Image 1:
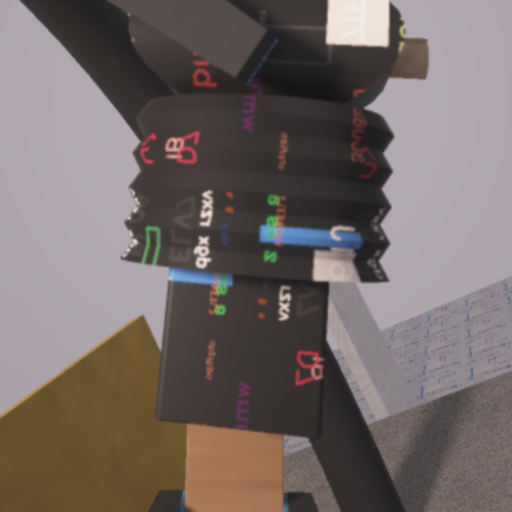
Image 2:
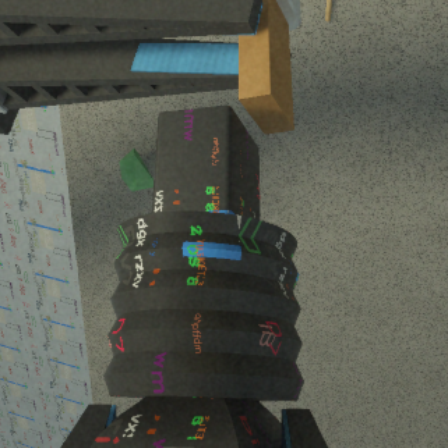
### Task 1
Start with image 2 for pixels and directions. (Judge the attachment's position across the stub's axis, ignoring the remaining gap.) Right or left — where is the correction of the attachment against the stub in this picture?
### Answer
Right
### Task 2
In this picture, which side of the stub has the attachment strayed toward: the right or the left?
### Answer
It has strayed toward the left.
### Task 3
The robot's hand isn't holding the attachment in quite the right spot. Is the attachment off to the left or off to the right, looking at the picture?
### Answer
It's off to the left.
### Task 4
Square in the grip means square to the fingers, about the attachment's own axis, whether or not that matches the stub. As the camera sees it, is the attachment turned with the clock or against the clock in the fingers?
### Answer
against
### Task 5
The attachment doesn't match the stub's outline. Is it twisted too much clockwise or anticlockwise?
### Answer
clockwise
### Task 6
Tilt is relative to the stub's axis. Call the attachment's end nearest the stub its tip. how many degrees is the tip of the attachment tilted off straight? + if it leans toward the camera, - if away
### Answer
+4°
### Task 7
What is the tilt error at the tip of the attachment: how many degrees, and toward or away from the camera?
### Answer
4° toward the camera
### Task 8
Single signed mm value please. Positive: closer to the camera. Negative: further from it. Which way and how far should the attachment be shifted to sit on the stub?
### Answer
6.0
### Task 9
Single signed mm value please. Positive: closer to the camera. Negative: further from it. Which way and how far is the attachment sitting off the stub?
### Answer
-6.0
